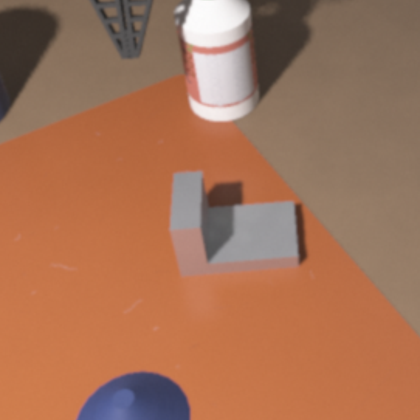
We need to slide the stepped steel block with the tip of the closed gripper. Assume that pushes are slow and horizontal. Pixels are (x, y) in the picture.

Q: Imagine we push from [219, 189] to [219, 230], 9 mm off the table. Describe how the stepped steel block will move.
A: It slides along with almost no turn.

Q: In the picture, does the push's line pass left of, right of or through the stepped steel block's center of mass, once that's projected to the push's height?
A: Through it

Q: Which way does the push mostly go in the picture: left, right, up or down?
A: down
